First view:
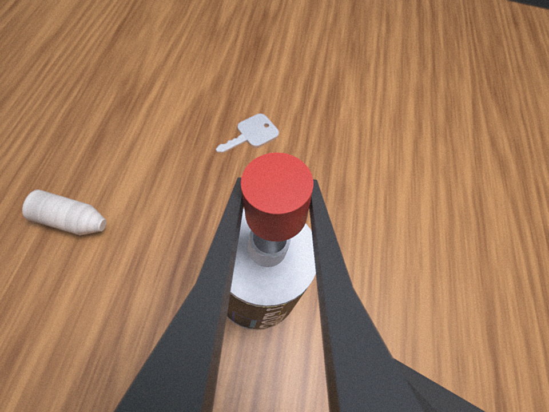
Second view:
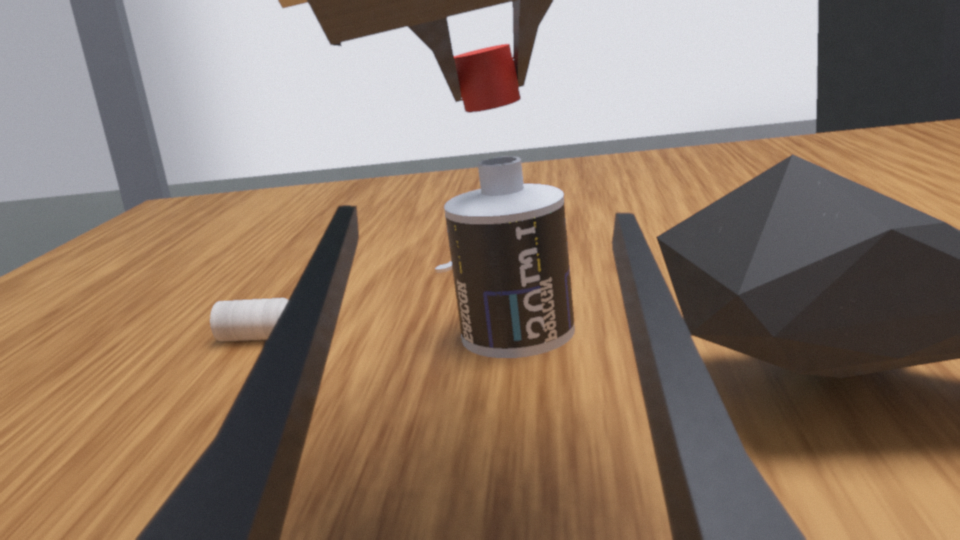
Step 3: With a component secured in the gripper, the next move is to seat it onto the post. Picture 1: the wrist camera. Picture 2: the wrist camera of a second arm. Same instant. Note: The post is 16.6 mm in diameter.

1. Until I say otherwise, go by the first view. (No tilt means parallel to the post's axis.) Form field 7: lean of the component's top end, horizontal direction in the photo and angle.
Left, 6°

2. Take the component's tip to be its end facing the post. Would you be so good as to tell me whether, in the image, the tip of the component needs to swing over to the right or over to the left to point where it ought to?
It needs to swing 6° over to the left.

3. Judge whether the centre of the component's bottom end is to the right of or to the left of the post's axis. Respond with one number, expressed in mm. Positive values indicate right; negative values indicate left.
0

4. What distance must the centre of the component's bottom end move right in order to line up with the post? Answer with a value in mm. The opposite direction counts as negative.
0
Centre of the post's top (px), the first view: [270, 237]
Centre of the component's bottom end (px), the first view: [276, 213]
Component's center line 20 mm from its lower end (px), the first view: [277, 182]
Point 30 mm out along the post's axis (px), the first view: [279, 200]
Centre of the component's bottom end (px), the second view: [493, 105]
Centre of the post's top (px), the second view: [499, 160]
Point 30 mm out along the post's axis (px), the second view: [490, 81]
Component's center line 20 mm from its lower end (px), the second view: [481, 51]
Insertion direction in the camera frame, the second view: [0.12, 0.94, 0.32]
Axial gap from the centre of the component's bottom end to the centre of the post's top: 21 mm
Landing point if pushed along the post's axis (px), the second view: [499, 160]
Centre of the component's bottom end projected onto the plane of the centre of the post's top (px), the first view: [270, 237]

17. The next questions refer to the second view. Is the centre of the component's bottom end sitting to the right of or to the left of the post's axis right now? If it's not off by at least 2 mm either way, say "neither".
neither

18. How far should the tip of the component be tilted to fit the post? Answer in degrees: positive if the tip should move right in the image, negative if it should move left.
-6°

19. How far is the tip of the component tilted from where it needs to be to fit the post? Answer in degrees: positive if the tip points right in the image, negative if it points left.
+6°
